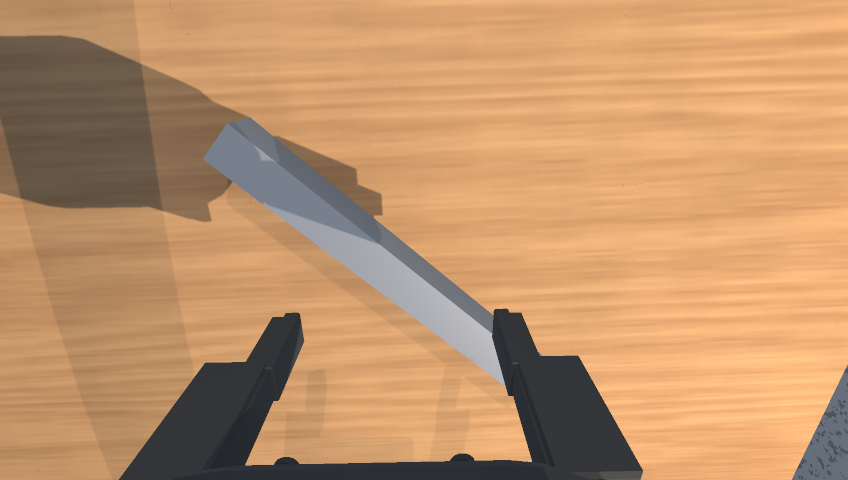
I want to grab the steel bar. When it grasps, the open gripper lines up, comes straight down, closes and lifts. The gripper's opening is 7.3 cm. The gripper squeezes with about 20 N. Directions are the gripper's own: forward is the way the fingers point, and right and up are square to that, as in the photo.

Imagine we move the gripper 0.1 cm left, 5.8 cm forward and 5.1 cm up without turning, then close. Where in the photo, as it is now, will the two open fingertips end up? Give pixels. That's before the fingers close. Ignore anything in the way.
(319, 162) and (475, 160)

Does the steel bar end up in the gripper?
No

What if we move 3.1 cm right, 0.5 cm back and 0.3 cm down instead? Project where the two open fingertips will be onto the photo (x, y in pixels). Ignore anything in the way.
(383, 340) and (578, 336)

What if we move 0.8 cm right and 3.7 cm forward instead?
(341, 279) and (496, 276)

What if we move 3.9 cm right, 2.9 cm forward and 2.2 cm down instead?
(407, 327) and (561, 324)

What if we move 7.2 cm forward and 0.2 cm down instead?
(338, 253) and (470, 250)

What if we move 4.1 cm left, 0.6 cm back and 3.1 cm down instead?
(206, 403) and (389, 399)

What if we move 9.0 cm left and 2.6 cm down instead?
(90, 384) and (269, 381)

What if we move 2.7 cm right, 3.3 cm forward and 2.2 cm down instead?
(382, 323) and (533, 320)

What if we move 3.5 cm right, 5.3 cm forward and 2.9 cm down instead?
(402, 311) and (537, 309)
